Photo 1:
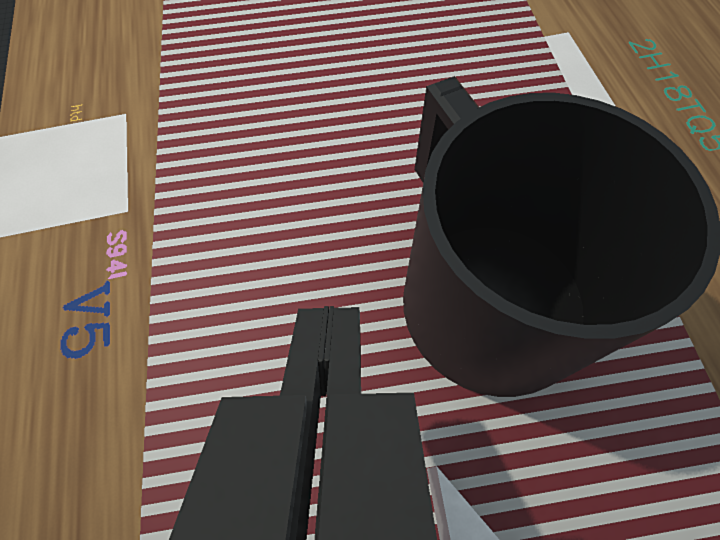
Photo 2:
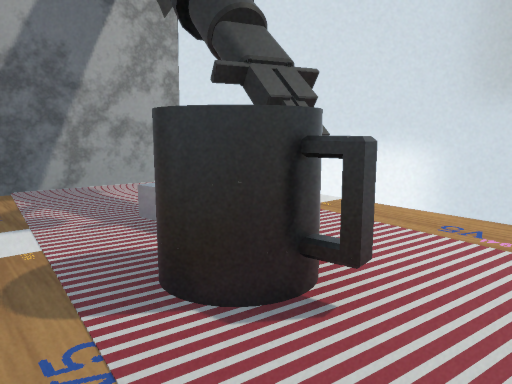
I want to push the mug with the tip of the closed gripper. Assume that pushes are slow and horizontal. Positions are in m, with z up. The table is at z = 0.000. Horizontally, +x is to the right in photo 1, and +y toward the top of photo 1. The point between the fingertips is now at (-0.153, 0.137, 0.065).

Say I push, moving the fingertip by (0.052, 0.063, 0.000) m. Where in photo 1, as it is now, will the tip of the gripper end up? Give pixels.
(483, 148)

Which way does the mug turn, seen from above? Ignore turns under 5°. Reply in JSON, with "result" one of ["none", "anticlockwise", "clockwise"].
{"result": "clockwise"}

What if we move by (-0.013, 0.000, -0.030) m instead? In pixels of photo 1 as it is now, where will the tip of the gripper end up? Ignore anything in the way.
(300, 350)

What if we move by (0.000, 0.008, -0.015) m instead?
(334, 314)
